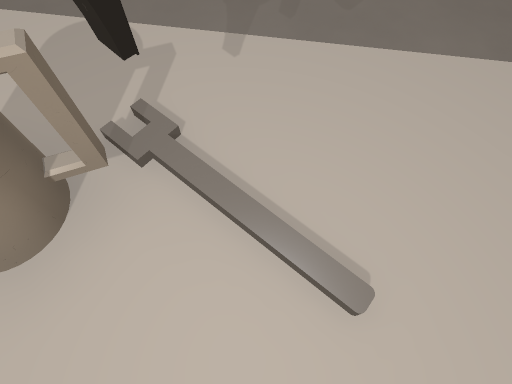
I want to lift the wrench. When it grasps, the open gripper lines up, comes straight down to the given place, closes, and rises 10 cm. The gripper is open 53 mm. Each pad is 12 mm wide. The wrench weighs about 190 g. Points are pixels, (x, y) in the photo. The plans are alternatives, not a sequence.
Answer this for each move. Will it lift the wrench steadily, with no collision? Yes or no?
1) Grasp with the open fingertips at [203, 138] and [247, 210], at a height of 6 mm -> No
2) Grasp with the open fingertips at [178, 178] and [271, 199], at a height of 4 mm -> No
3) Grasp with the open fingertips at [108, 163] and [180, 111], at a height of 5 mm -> No
